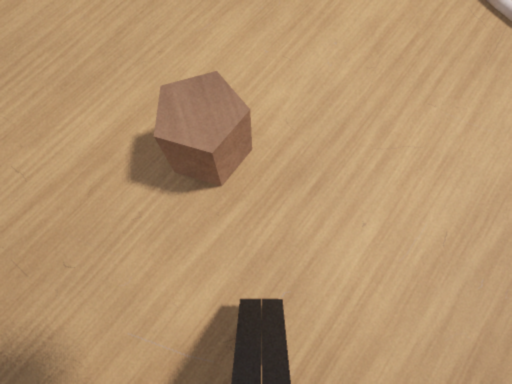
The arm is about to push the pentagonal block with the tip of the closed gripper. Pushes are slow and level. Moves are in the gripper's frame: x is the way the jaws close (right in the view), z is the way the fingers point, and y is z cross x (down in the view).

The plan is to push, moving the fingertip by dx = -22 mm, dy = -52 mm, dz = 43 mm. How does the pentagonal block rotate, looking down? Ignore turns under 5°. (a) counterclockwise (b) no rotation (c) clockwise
b

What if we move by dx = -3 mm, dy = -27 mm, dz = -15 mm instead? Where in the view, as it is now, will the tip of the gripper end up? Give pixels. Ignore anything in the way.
[252, 271]

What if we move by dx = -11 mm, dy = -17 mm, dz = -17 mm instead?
[224, 305]

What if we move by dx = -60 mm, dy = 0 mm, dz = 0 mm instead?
[100, 312]

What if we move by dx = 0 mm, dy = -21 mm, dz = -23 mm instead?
[261, 306]

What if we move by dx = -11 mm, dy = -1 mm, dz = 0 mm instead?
[231, 309]

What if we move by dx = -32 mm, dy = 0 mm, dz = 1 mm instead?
[175, 311]
